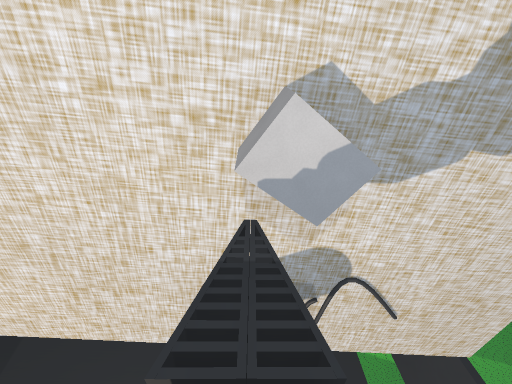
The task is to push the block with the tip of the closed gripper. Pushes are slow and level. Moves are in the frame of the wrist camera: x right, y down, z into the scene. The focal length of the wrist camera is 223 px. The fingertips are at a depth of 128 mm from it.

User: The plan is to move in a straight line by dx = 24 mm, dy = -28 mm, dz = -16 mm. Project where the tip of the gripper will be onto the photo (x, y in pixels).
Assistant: (296, 174)

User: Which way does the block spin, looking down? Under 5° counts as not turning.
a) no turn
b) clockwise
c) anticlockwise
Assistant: a
